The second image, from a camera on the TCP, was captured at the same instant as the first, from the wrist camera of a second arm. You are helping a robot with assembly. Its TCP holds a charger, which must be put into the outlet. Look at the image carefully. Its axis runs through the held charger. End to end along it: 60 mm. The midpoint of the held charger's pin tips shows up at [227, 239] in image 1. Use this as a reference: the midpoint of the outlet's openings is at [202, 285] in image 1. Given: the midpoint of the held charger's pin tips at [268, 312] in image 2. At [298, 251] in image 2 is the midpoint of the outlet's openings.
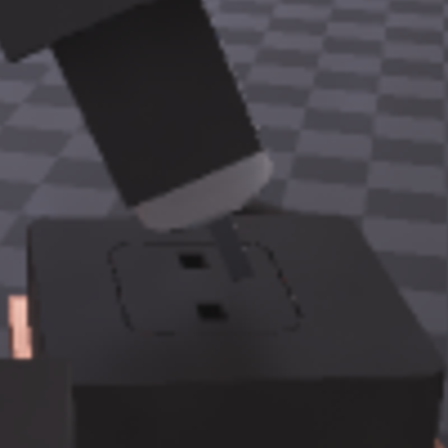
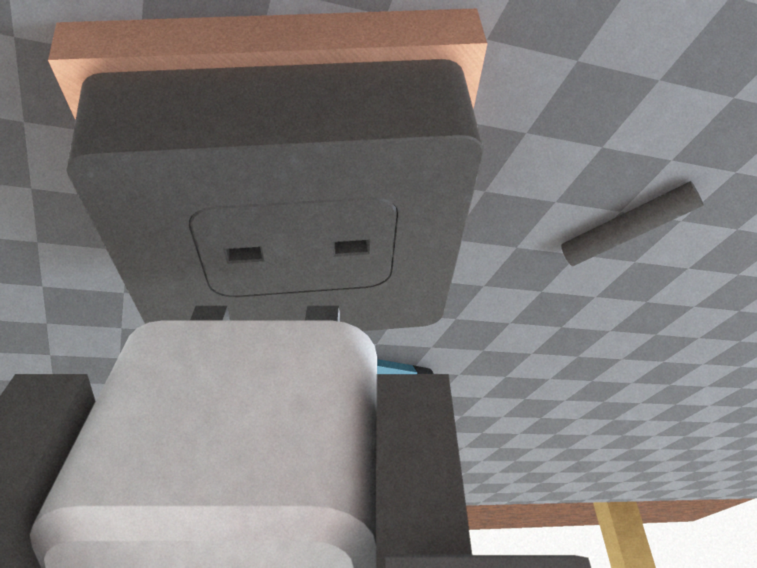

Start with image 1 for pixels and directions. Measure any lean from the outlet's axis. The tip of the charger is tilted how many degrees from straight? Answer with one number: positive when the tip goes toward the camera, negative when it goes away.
-12.0°
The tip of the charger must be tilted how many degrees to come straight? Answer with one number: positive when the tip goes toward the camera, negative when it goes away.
+12.0°
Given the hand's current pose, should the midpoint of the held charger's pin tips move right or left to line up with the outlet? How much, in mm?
left, 4.2 mm
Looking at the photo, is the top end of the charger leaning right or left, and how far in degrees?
Left, 23.1°
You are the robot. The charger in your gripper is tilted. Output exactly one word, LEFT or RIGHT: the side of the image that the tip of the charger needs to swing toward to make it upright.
LEFT
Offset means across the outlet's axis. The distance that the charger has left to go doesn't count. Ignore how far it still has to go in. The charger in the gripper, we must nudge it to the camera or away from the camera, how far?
Away from the camera, 6.0 mm.
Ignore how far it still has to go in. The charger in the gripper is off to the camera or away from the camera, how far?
To the camera, 6.0 mm.
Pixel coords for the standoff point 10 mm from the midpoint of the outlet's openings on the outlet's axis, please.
[204, 236]
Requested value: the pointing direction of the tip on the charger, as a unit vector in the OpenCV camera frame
[0.36, 0.80, 0.47]
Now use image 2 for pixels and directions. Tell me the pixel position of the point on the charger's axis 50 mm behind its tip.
[219, 522]
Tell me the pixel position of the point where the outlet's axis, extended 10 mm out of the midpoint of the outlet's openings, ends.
[300, 293]
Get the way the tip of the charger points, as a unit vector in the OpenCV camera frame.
[0.00, -0.54, 0.84]
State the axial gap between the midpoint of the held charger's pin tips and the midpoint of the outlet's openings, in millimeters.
12.1 mm
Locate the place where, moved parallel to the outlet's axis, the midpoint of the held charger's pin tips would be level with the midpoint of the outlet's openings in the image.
[267, 262]
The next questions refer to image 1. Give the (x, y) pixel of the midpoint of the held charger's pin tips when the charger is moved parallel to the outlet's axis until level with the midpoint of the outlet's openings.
[223, 300]
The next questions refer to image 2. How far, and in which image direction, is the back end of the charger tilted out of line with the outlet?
8.0° to the left
